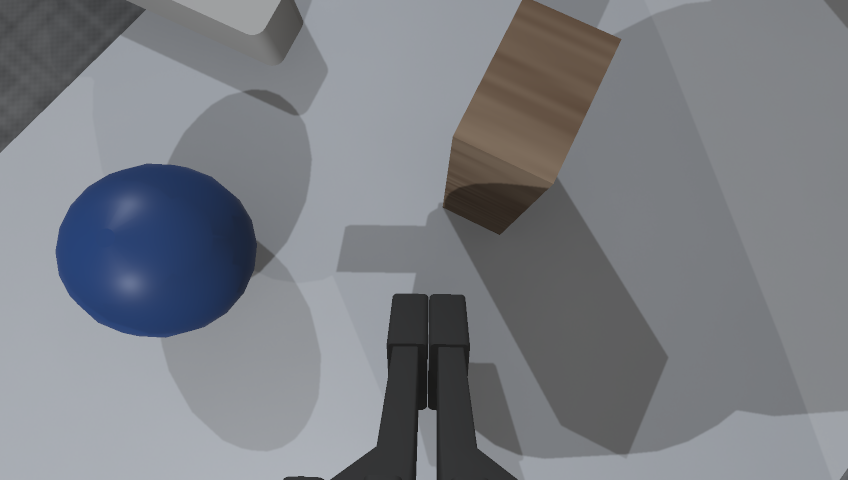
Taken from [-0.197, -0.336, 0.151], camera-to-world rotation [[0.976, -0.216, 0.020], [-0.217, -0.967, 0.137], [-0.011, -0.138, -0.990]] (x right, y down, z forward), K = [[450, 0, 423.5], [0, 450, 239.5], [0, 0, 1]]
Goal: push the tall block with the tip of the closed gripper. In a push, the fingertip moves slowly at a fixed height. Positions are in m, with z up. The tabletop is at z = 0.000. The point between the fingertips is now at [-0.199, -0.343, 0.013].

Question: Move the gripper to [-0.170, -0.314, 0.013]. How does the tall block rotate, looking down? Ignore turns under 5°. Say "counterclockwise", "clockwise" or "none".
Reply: counterclockwise

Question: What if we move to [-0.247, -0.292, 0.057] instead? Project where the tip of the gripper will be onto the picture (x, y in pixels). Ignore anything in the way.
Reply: [162, 155]
